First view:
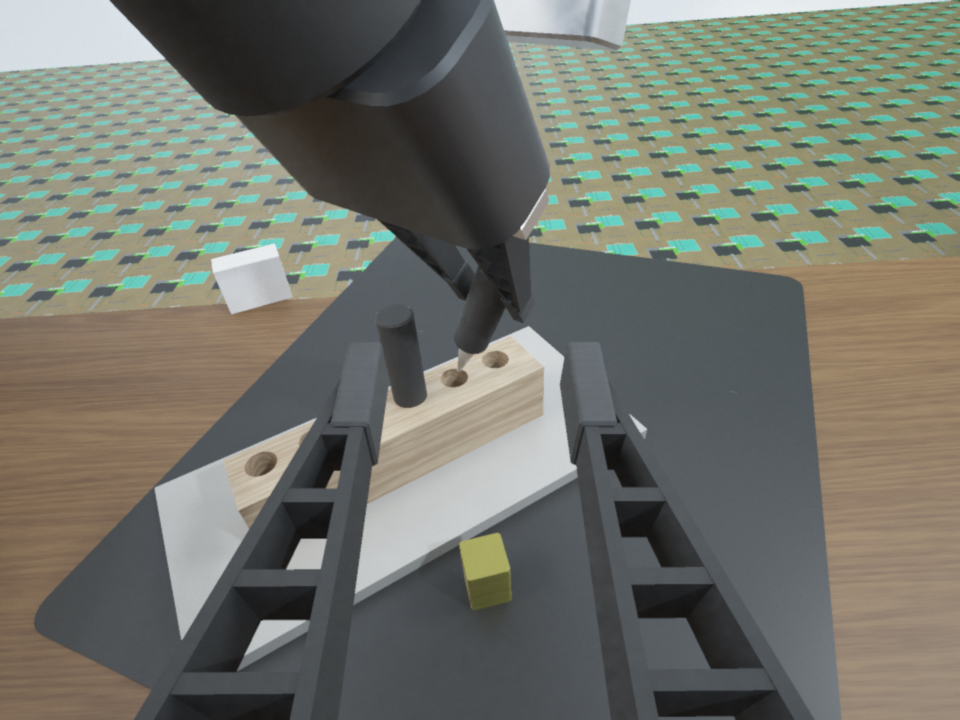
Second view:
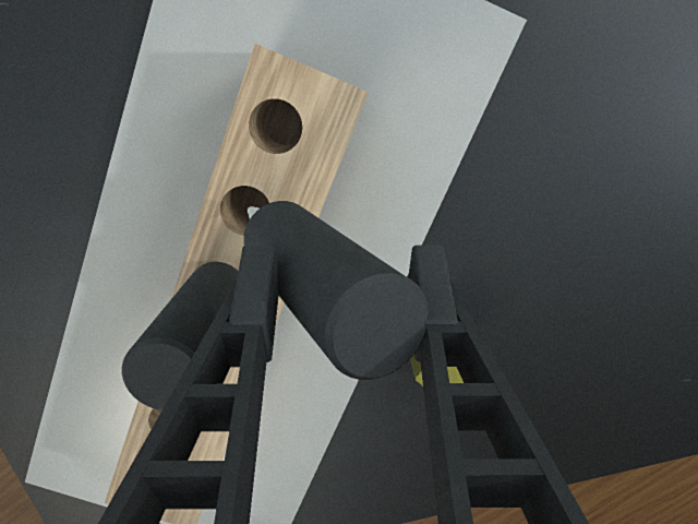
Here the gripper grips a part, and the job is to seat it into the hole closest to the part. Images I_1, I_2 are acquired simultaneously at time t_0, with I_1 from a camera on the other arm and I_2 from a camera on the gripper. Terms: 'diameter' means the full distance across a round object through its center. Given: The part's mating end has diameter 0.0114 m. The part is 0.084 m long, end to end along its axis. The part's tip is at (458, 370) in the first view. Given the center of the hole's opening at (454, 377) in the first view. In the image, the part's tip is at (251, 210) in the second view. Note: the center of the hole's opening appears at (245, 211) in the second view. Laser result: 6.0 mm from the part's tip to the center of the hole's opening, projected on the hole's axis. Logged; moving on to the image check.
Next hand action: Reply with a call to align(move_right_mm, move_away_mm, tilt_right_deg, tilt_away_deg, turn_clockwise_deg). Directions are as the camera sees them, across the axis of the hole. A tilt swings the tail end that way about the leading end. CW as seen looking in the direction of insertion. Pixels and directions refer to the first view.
align(-3.1, 0.8, -16, 17, 0)
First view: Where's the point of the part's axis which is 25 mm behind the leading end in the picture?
(469, 344)
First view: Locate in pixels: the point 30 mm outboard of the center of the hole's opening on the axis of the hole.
(449, 335)
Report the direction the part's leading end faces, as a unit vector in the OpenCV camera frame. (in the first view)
[-0.24, 0.54, 0.81]
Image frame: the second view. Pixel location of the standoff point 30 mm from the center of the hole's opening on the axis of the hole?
(224, 237)
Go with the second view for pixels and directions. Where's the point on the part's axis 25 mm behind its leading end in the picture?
(275, 232)
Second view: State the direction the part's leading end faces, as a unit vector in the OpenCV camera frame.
[-0.40, -0.31, 0.86]
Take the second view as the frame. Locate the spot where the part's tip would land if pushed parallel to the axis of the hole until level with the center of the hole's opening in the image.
(254, 206)
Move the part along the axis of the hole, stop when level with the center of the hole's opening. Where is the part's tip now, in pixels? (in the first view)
(459, 378)
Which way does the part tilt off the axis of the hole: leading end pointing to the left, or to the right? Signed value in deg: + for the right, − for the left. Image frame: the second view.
-23
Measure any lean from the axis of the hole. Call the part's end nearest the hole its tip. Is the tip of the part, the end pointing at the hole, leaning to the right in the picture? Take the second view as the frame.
No
